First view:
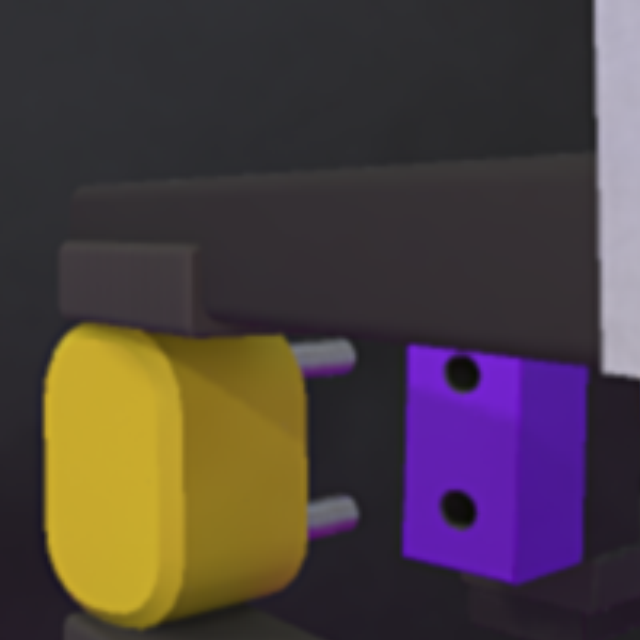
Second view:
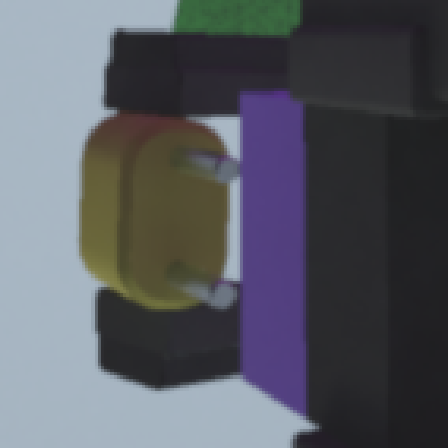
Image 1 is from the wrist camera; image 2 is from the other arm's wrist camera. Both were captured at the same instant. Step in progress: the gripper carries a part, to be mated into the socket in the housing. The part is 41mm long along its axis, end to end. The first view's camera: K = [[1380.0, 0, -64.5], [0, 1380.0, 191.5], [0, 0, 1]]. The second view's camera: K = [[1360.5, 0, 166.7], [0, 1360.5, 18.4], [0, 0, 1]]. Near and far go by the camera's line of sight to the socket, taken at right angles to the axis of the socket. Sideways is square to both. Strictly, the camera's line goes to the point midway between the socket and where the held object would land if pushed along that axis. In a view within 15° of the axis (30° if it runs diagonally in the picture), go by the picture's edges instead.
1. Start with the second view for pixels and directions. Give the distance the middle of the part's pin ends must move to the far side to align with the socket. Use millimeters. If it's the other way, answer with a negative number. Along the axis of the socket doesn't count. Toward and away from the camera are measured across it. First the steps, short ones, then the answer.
Tip at [226, 232], socket at [300, 231]
Gap along the axis ≈ 33.2 mm
Pushed straight in, it lands at [321, 268]
Its miss has a component of 32.1 px to the far side
Scale that way ≈ 7.02 px/mm
Offset = 32.1 / 7.02 = 4.6 mm
So: -4.6
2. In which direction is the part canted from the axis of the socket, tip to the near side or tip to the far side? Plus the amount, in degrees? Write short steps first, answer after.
Tip at [226, 232]
30 mm back along its center line: [152, 206]
If it were straight, that would be at [161, 207]
The difference has a component of 8.9 px to the near side
At about 5.44 px/mm, that's 8.9 / 5.44 = 1.6 mm
Its back end leans asin(1.6 / 30) = 3° that way, so its tip points to the far side
So: far side, 3°
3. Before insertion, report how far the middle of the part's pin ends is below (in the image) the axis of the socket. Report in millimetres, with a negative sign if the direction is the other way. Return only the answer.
3.5
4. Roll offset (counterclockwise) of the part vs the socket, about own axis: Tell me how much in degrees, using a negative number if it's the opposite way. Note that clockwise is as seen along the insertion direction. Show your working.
Across its tip, its midline runs from [223, 308] to [229, 155]
Matched to the socket, that would run from [226, 308] to [225, 155]
So it's rolled about 3° counterclockwise
So: 3
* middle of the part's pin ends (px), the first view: [343, 433]
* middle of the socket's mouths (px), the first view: [460, 441]
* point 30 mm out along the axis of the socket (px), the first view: [336, 466]
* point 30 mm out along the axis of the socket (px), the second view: [215, 203]
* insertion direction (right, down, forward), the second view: [0.33, -0.01, -0.94]
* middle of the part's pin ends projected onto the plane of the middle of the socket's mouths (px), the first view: [481, 409]
